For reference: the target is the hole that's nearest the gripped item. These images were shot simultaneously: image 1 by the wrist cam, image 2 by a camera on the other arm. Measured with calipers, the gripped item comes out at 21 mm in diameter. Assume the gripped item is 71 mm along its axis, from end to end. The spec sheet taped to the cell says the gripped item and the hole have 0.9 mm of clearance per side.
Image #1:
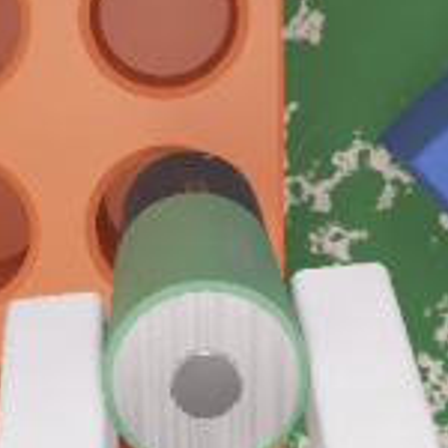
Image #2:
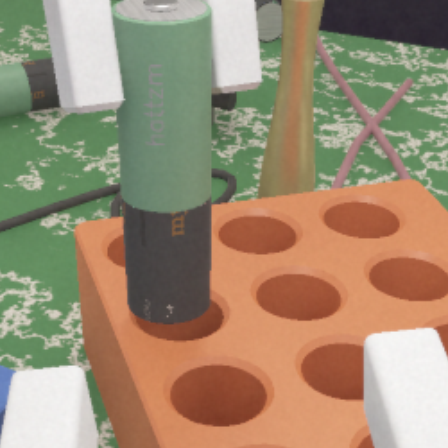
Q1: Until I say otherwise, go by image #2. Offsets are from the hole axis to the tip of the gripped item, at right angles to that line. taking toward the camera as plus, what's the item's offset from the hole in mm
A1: +3 mm

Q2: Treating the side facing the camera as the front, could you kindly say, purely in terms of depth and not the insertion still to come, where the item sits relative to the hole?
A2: In front of it

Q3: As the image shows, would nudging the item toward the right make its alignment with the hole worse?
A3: No

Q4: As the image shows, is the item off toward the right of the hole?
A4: No

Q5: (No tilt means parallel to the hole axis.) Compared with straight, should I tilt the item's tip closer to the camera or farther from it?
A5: Farther from the camera.

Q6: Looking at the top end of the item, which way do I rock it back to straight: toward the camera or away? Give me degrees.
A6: Toward the camera, 4°

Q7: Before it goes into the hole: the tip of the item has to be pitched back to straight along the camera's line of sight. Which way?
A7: Away from the lens
